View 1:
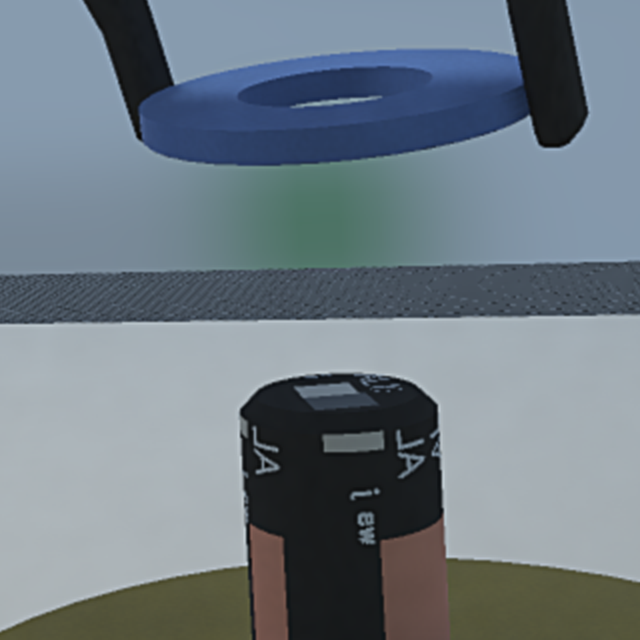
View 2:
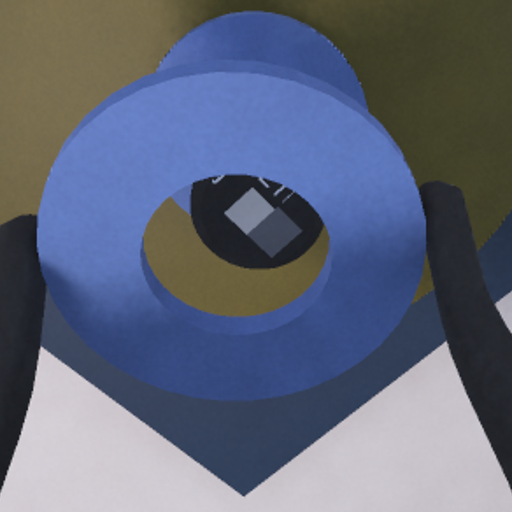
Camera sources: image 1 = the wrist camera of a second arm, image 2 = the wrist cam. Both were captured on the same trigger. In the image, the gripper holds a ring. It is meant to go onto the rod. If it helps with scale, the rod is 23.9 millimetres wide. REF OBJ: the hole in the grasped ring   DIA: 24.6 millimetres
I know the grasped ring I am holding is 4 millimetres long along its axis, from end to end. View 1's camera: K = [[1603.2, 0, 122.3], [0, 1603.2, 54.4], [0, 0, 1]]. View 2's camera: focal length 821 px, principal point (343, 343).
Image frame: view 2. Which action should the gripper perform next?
Swing the ring's back end 8° toward the camera, pivoting on its leading end. Shift the ring 0.3 cm right and 0.9 cm away from the camera. Then guide it straight on.
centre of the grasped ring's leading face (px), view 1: (337, 117)
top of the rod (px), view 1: (336, 391)
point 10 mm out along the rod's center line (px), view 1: (332, 309)
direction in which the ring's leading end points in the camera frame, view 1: [0.12, 0.98, 0.15]
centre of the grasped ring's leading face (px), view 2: (237, 243)
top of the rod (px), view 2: (259, 212)
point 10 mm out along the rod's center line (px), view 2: (259, 235)
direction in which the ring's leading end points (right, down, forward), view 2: [-0.11, -0.63, 0.77]
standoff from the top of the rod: 3.3 cm
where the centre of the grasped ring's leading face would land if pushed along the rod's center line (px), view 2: (240, 163)
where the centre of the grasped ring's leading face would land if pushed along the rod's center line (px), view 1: (351, 374)

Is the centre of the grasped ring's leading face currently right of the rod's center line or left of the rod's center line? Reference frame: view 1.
right
